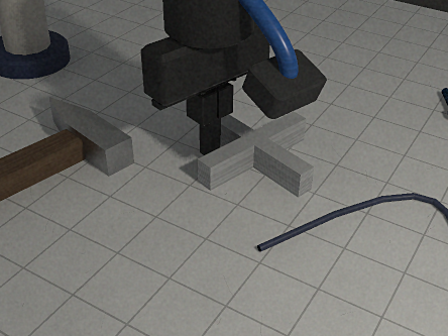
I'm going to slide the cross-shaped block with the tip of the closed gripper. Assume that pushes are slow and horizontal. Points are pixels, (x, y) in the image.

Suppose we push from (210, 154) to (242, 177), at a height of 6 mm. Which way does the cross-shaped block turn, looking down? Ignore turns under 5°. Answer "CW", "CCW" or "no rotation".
CCW
